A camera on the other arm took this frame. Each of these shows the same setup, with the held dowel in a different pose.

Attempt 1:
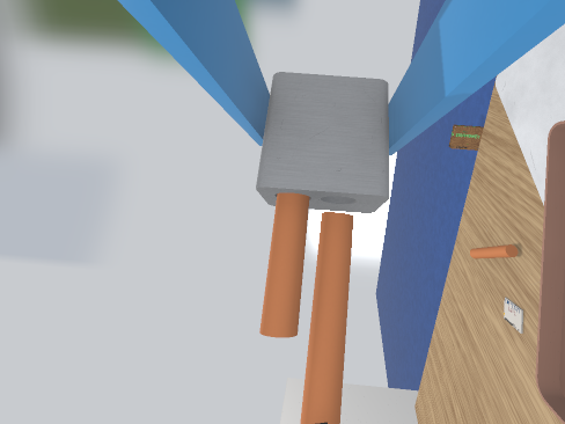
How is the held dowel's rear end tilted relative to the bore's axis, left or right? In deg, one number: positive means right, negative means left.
-2
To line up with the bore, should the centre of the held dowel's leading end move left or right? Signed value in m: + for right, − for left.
0.000
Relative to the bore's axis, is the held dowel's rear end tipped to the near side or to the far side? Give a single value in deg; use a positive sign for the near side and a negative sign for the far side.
-1
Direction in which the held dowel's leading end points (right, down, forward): [0.10, -0.93, 0.35]

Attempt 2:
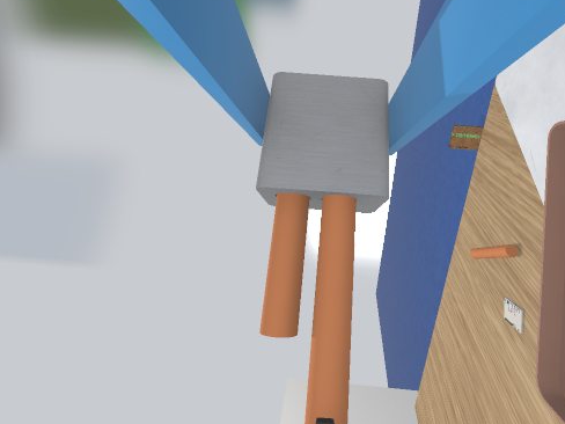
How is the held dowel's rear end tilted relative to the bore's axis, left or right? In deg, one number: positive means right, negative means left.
0
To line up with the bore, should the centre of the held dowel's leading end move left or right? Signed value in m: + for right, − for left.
0.000
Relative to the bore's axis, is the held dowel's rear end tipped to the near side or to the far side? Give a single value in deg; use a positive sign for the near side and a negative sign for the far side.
0
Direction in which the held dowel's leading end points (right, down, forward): [0.08, -0.93, 0.35]

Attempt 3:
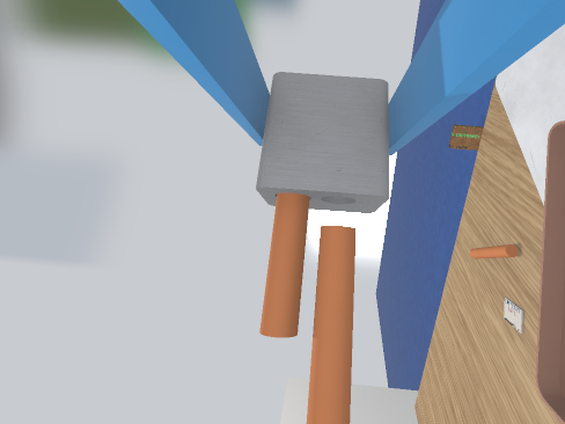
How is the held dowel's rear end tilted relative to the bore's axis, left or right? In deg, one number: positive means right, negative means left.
0
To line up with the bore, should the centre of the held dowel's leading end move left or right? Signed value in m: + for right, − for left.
0.000
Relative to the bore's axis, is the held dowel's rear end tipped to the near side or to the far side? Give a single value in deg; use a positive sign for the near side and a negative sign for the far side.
0
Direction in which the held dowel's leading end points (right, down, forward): [0.07, -0.93, 0.36]

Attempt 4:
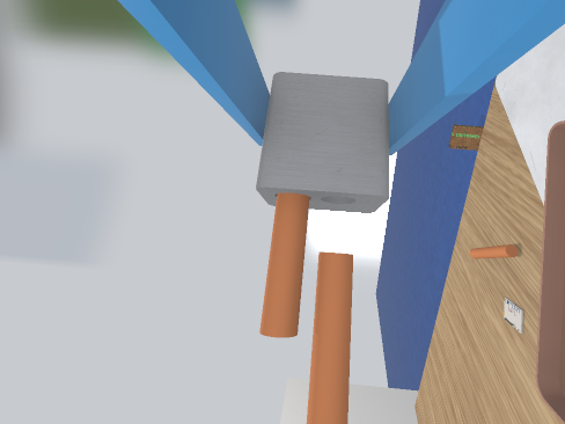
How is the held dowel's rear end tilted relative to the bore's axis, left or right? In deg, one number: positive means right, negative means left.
0
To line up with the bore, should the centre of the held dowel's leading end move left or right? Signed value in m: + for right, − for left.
0.000
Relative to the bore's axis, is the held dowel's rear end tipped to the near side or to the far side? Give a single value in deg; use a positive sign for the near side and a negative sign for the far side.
0
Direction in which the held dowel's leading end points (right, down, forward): [0.07, -0.93, 0.36]

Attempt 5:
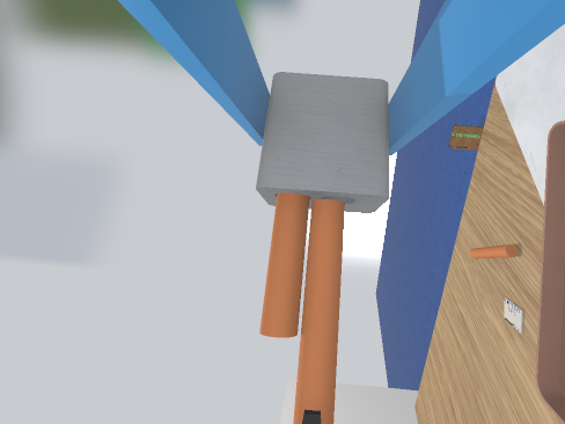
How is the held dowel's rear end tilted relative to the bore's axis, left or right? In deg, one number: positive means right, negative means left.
0
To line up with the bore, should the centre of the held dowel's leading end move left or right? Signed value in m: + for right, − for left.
0.004
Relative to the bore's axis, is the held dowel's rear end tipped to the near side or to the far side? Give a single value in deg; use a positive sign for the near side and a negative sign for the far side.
-3
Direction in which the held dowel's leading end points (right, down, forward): [0.07, -0.95, 0.31]

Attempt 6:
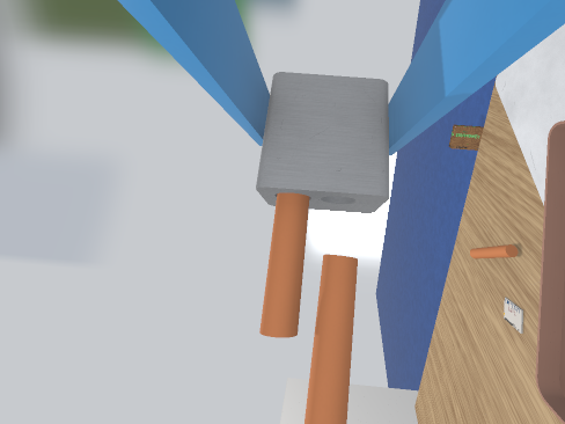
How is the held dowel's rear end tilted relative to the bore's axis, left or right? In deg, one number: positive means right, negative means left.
-3
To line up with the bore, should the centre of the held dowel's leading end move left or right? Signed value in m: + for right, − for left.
-0.002
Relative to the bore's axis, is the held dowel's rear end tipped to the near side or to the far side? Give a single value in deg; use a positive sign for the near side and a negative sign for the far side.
3
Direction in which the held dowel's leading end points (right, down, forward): [0.12, -0.90, 0.41]

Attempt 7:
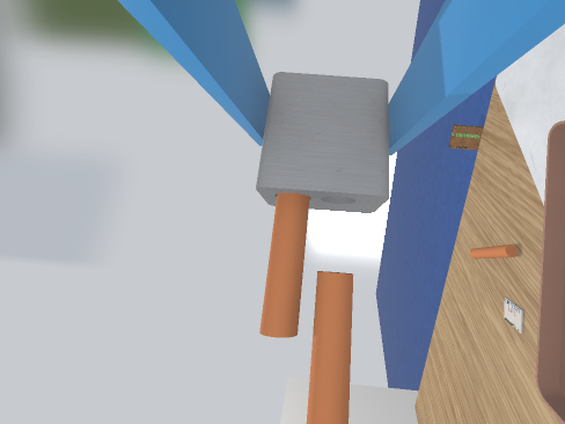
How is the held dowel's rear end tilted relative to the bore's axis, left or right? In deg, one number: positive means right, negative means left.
0
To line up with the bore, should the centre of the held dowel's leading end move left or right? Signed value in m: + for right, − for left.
0.000
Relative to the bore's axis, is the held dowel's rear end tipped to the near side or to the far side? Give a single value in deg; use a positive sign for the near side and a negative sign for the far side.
0
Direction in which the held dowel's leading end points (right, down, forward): [0.07, -0.93, 0.36]

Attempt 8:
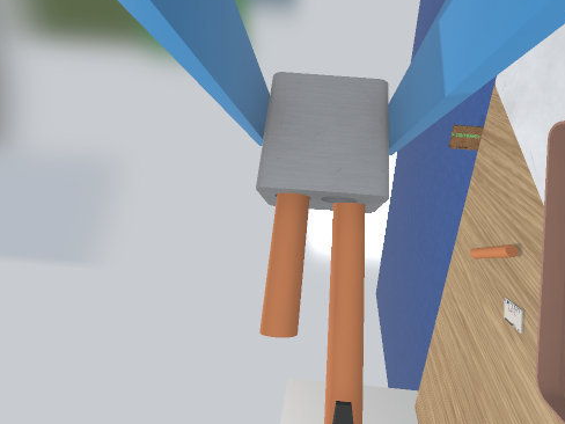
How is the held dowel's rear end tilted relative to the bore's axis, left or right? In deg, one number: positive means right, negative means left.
1
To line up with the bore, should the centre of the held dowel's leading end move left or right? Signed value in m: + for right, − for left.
-0.004
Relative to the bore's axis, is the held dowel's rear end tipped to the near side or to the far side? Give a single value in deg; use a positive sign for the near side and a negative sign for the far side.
-6
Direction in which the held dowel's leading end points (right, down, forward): [0.05, -0.96, 0.26]
